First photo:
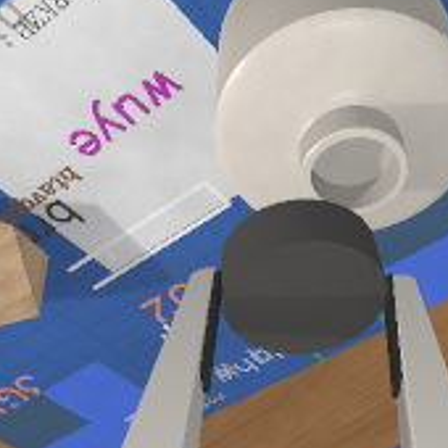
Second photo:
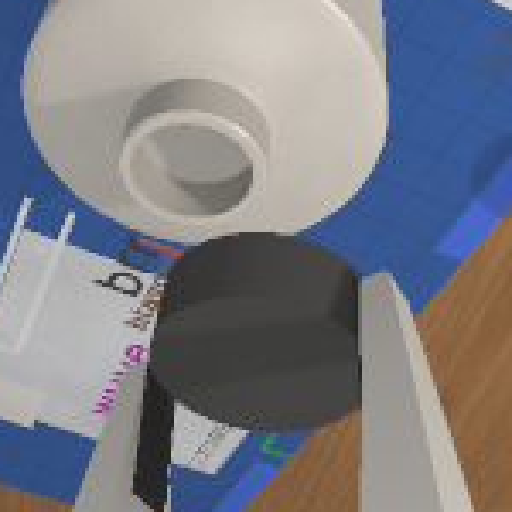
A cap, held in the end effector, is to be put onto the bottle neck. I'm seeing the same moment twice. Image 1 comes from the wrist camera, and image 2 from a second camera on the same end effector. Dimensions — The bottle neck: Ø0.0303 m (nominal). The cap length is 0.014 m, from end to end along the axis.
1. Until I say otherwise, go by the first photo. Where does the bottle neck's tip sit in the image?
(355, 174)
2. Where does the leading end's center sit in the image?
(298, 258)
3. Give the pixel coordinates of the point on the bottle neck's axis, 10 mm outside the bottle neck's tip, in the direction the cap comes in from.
(359, 197)
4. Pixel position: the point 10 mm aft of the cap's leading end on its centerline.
(303, 289)
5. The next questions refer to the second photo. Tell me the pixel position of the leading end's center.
(269, 305)
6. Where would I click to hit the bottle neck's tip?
(191, 172)
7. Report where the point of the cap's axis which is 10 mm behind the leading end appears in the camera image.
(262, 352)
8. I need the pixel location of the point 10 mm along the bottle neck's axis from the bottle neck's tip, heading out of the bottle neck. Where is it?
(184, 206)
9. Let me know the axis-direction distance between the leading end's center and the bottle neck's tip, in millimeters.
38.0 mm
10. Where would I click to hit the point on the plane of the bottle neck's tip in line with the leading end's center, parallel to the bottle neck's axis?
(282, 160)
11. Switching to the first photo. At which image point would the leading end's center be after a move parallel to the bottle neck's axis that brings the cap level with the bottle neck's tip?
(291, 160)
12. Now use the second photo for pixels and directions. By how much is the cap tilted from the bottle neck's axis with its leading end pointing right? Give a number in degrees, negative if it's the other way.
+2
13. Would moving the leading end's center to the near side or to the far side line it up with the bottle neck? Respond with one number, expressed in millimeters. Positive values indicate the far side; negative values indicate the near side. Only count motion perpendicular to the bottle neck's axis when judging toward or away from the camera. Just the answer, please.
+6.3
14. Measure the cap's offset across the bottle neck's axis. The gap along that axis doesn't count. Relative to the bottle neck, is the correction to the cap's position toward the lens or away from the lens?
Away from the lens
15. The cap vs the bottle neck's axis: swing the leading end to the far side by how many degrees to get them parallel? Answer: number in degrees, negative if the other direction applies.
+2
